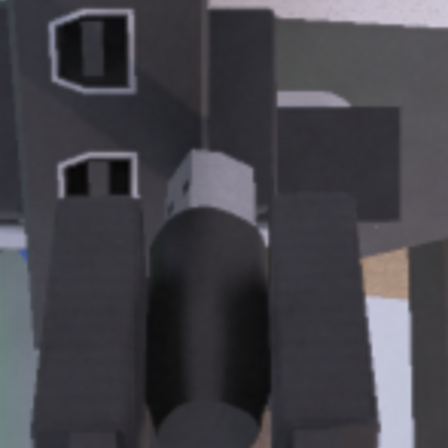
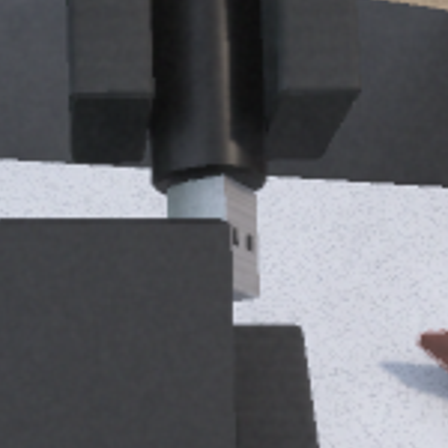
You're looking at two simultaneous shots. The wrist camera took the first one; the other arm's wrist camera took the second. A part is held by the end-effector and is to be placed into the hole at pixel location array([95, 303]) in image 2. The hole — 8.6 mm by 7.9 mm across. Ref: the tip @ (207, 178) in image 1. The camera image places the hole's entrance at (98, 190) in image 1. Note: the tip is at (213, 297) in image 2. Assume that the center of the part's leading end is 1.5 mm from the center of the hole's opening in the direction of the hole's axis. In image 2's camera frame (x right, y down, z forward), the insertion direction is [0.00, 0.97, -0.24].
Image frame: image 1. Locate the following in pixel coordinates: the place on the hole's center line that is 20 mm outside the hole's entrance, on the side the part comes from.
(93, 285)
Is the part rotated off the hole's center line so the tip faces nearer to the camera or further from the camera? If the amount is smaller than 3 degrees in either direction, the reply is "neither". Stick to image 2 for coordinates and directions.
Further
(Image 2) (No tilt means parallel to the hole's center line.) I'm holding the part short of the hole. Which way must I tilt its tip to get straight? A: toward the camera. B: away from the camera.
A
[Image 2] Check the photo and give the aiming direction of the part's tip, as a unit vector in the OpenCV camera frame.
[0.03, 1.00, -0.08]
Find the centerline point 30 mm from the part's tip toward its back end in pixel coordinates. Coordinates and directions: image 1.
(207, 368)
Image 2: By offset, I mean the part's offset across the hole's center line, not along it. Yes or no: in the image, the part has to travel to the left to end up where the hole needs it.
Yes
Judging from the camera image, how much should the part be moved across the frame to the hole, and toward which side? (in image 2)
12 mm toward the left
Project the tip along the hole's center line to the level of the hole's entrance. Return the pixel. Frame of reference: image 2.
(213, 311)
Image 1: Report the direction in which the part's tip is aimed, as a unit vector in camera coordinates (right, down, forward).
[-0.01, -0.72, 0.70]
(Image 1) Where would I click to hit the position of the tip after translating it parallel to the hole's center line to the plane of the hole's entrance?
(206, 172)
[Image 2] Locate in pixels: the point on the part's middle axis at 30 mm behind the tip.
(203, 23)
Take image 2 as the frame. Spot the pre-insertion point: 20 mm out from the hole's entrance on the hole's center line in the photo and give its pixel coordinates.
(96, 128)
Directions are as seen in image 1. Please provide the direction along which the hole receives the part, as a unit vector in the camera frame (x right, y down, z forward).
[-0.04, -0.59, 0.80]
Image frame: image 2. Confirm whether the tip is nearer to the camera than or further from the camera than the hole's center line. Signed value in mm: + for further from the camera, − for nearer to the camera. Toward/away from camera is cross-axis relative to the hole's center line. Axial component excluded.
+2
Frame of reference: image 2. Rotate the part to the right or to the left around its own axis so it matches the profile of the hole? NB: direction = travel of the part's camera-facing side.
Right
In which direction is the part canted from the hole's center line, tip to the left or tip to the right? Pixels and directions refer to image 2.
Right
